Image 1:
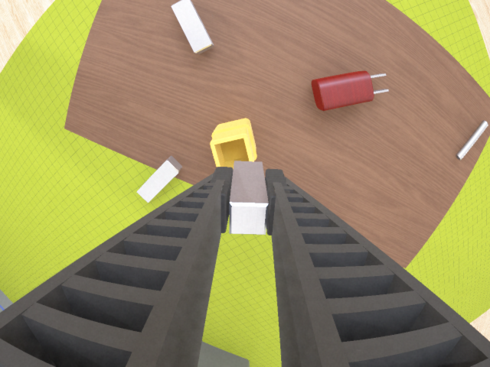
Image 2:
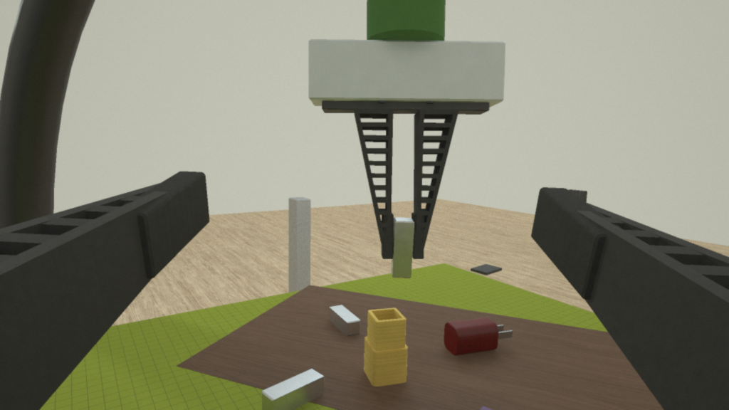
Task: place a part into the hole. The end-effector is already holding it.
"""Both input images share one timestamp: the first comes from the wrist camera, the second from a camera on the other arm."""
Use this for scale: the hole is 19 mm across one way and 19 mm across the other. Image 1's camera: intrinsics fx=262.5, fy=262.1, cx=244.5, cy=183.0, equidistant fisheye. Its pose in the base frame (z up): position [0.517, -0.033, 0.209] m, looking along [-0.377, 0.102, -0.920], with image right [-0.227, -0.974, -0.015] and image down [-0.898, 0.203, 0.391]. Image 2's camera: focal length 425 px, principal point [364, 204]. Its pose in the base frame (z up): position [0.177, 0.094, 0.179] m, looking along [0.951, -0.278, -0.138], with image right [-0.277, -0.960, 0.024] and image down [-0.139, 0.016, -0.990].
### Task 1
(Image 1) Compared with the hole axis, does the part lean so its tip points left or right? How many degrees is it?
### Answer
left, 1°
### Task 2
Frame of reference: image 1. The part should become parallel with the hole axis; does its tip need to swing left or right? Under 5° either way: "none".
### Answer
none
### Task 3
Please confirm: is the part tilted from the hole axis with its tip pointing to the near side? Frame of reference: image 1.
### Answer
yes
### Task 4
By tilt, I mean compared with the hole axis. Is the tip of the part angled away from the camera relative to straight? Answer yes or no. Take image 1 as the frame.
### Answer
no
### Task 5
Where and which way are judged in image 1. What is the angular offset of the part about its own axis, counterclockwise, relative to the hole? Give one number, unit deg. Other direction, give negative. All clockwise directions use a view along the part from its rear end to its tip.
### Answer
-15
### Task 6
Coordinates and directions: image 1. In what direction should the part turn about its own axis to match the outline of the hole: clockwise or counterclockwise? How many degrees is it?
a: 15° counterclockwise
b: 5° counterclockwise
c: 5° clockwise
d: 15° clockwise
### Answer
a
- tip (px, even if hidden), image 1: [247, 173]
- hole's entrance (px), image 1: [232, 155]
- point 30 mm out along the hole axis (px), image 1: [229, 172]
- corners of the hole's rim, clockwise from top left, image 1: [214, 144], [243, 137], [250, 166], [221, 172]
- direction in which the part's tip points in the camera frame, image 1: [0.00, -0.43, 0.90]
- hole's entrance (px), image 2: [386, 314]
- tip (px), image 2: [400, 275]
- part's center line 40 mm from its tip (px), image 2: [403, 224]
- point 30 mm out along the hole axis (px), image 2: [387, 276]
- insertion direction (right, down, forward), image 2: [-0.02, 0.99, 0.14]
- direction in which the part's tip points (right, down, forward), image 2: [-0.04, 0.98, 0.18]
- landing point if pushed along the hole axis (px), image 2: [399, 314]
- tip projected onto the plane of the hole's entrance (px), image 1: [247, 155]
